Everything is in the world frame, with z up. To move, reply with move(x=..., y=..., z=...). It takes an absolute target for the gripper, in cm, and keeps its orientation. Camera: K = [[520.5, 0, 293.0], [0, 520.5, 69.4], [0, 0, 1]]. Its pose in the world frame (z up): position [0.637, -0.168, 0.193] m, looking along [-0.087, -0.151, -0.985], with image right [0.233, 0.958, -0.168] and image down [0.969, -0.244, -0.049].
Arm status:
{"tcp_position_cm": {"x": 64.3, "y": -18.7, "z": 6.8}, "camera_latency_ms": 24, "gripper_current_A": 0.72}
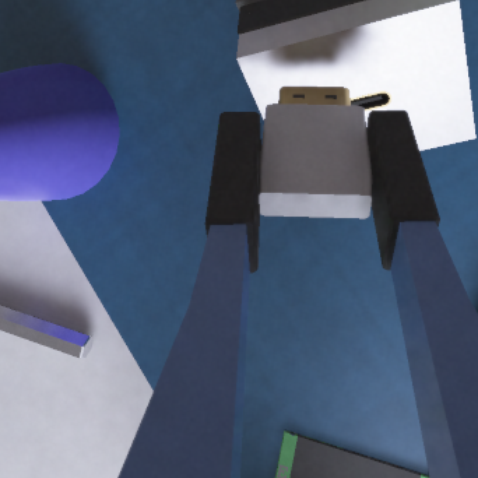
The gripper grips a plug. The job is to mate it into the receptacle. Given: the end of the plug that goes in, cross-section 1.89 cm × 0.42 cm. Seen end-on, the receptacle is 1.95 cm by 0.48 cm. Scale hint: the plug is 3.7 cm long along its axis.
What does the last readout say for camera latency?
24 ms
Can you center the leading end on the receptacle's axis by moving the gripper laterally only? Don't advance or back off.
move(x=65.4, y=-17.8, z=5.8)
